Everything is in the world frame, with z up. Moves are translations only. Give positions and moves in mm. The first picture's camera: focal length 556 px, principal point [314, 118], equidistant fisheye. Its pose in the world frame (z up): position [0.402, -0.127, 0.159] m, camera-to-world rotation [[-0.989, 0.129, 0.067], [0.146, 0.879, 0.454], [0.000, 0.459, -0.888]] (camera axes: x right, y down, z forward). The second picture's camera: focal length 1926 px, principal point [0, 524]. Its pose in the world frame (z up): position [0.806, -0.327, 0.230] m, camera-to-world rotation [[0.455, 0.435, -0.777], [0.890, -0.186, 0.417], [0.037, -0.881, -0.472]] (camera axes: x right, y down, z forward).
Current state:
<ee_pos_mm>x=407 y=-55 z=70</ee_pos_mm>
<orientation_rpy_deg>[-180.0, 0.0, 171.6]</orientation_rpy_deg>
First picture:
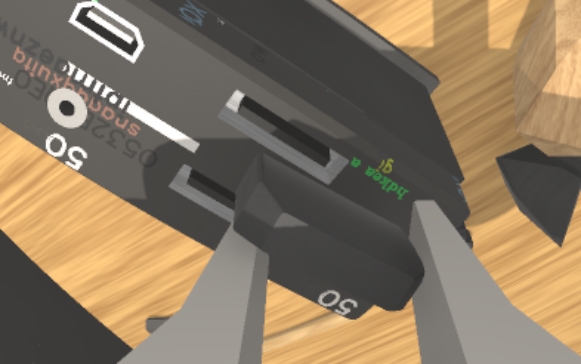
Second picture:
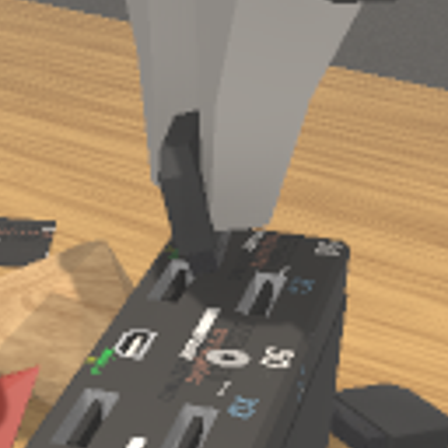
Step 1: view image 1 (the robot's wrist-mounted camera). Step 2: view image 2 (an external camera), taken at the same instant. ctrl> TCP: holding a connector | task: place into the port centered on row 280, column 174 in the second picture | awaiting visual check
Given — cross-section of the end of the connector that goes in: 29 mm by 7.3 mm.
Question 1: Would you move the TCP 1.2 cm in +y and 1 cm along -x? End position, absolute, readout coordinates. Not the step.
x=397 y=-43 z=70
